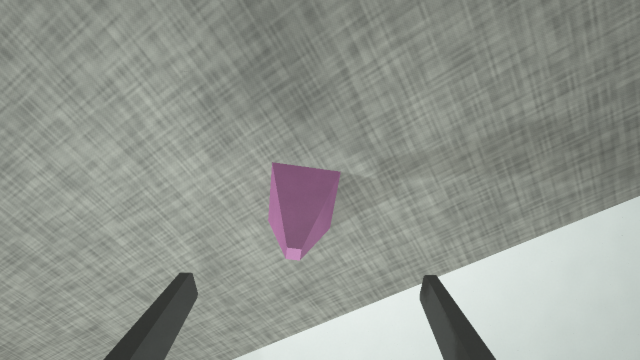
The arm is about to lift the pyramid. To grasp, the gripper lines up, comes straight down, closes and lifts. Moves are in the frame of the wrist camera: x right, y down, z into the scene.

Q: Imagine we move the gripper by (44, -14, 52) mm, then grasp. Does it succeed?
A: No.
